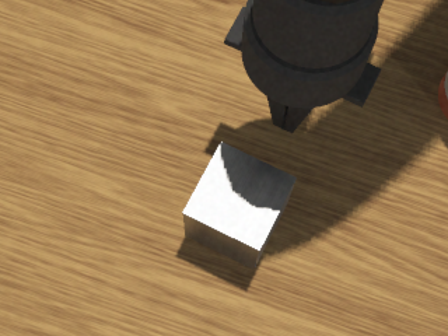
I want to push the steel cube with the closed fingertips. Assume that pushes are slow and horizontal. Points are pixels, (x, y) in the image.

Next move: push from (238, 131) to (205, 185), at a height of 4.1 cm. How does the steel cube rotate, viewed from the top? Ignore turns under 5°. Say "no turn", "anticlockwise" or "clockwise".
anticlockwise

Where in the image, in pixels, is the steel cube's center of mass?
(238, 208)
